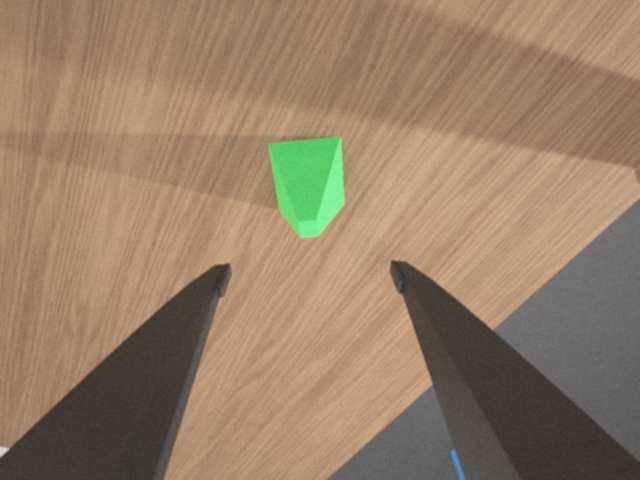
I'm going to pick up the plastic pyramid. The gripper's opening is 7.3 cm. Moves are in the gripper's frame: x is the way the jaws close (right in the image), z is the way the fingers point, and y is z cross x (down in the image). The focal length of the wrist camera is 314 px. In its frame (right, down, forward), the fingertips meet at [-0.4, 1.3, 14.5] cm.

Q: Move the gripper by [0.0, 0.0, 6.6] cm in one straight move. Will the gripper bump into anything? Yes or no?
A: No
